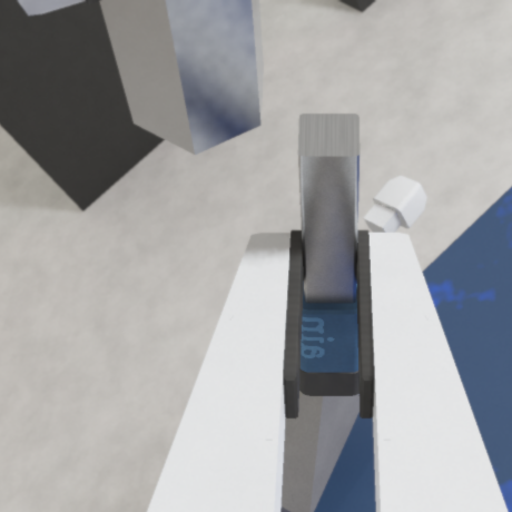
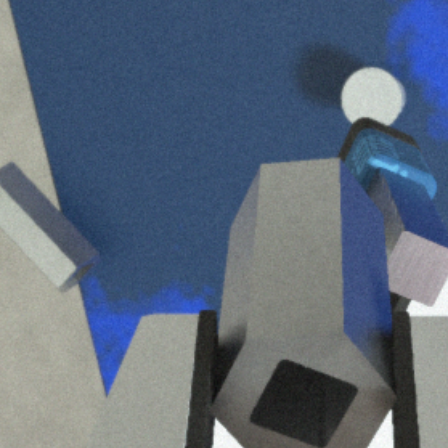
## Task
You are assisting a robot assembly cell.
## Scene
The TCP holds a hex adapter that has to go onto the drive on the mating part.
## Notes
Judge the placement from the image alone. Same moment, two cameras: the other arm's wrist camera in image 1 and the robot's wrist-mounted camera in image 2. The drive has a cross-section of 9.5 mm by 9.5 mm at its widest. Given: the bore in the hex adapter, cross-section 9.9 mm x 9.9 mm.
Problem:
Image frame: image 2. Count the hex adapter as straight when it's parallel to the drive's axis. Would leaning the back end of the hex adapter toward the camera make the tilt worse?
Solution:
No
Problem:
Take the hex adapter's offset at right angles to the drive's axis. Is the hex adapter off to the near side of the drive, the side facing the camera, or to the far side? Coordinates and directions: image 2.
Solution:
near
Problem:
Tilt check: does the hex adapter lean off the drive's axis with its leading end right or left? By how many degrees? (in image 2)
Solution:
6 degrees right
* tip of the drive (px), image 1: [329, 134]
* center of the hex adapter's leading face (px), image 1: [200, 96]
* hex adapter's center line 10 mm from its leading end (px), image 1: [193, 52]
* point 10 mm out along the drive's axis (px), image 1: [328, 84]
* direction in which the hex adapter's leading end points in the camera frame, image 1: [-0.03, 0.45, 0.90]
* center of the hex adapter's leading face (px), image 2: [306, 220]
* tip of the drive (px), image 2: [418, 269]
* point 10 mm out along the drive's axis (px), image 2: [426, 291]
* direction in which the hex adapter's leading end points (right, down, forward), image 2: [-0.01, -0.55, 0.84]
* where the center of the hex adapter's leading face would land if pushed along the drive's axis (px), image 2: [304, 208]
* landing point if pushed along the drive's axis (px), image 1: [204, 125]
